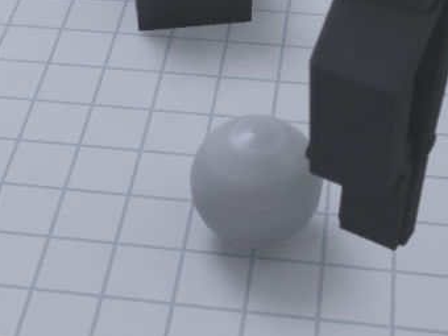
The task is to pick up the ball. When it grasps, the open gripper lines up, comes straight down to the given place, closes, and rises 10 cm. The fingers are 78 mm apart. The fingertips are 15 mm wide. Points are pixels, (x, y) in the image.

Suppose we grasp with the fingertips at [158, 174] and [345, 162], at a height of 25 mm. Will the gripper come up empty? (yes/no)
no
